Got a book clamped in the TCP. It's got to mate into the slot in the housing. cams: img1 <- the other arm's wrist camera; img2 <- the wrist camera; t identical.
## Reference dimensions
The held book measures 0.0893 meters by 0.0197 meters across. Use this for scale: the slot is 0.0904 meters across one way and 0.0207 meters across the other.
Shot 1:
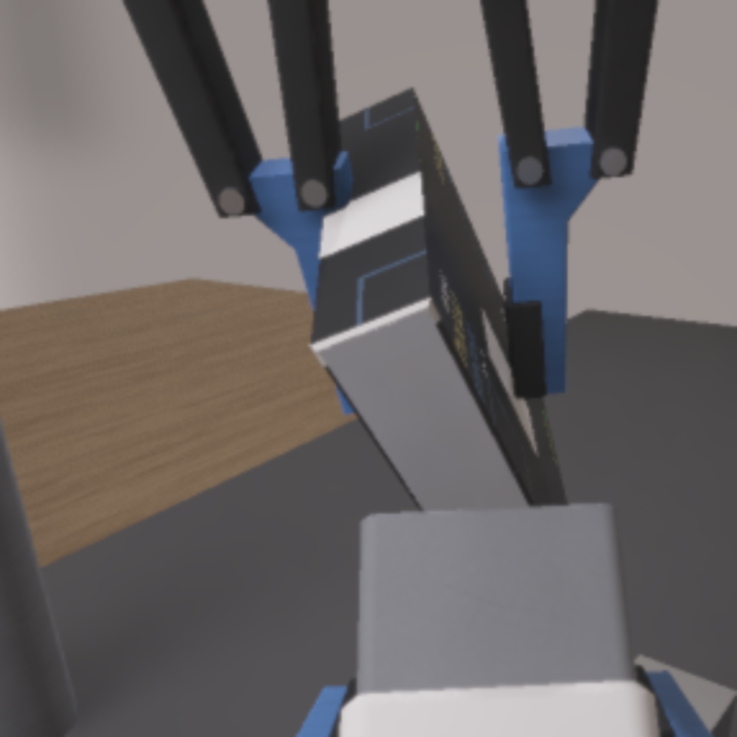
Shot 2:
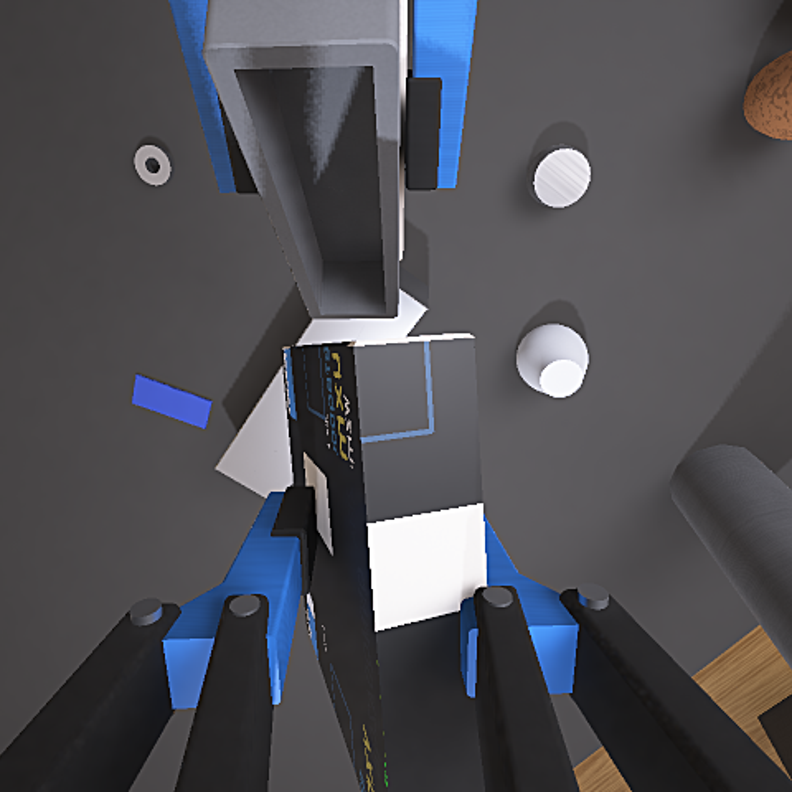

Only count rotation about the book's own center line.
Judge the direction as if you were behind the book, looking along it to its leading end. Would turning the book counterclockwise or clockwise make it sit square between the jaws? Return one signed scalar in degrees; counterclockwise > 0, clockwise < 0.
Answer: 16

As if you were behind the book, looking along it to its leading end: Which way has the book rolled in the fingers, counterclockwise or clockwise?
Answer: clockwise

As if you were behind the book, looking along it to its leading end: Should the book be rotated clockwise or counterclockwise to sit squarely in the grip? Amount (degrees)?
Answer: counterclockwise, 16°
